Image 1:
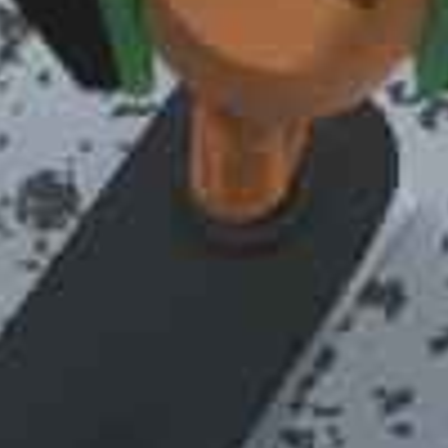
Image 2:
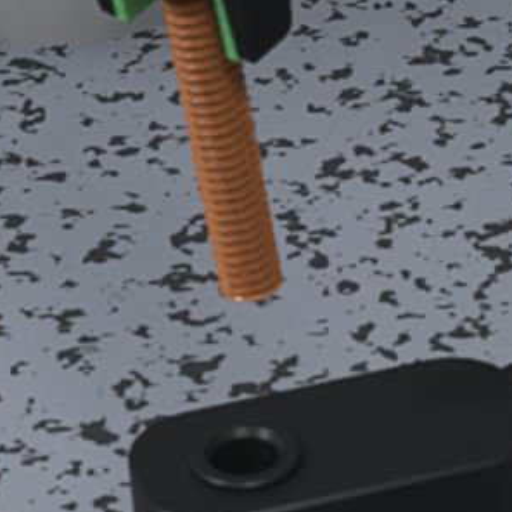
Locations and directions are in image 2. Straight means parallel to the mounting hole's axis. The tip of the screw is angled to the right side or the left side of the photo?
It is angled to the right side.

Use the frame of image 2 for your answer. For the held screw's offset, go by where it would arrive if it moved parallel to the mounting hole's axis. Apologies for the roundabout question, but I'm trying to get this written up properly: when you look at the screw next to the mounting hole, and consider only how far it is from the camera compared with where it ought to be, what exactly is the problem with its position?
It's too far from the camera

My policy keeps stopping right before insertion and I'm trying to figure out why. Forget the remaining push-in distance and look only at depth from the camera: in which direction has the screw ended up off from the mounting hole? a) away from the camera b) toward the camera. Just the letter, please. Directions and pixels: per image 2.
a

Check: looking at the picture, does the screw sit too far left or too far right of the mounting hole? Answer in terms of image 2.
Too far right
